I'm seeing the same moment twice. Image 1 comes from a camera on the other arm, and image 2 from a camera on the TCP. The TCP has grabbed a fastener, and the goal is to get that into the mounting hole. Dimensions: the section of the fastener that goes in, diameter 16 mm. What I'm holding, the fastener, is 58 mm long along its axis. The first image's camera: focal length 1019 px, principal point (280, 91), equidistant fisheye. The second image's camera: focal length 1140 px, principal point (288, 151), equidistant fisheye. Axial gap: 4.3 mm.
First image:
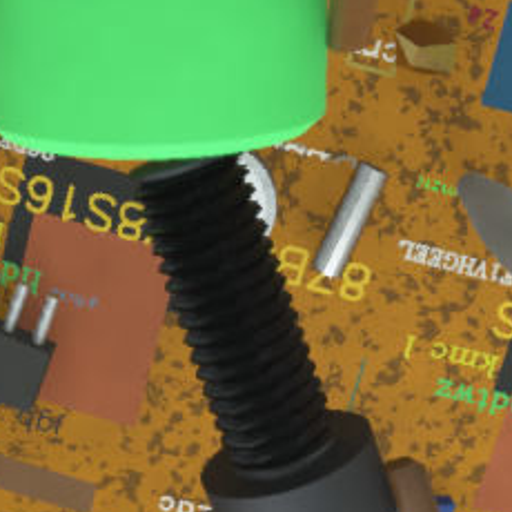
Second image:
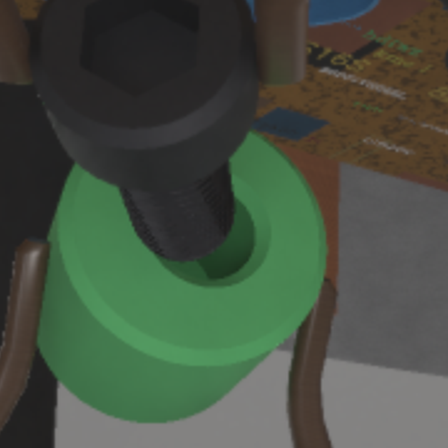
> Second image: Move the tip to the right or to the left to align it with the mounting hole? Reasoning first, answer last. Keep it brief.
Tip at (184, 214), mounting hole at (208, 225)
Gap along the axis ≈ 4.3 mm
Pushed straight in, it lands at (177, 225)
Its miss has a component of 30.9 px to the left
Scale that way ≈ 6.24 px/mm
Offset = 30.9 / 6.24 = 5.0 mm
Final answer: Right

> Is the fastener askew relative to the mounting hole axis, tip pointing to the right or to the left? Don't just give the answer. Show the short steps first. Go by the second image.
Tip at (184, 214)
50 mm back along its center line: (147, 68)
If it were straight, that would be at (285, 46)
The difference has a component of 132.4 px to the left
At about 8.6 px/mm, that's 132.4 / 8.6 = 15.4 mm
Its tail end leans asin(15.4 / 50) = 18° that way, so its tip points to the right
Final answer: Right

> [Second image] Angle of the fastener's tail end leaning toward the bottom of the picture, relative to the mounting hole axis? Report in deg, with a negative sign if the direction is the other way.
5
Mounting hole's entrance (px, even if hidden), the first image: (143, 121)
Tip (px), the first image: (181, 155)
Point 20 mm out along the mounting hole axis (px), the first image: (148, 267)
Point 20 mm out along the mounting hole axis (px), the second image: (243, 172)
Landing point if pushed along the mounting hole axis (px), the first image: (181, 122)

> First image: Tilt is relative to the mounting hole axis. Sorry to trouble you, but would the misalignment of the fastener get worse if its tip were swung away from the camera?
Yes

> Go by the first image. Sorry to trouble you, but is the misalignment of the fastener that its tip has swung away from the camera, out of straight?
Yes
